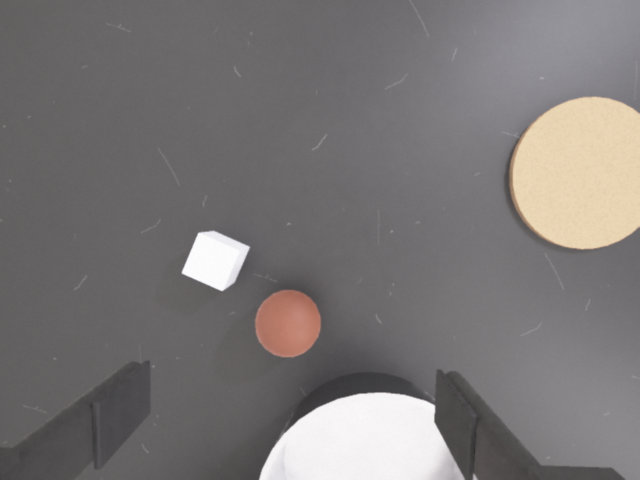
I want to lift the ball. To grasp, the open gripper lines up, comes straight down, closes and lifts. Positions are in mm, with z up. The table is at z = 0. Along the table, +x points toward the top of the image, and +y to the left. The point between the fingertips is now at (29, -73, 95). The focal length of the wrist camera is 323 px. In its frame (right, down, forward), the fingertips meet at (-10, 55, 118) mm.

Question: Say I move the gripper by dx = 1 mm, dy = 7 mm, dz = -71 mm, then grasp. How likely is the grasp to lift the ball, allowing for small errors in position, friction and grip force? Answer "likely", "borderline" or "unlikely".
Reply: borderline
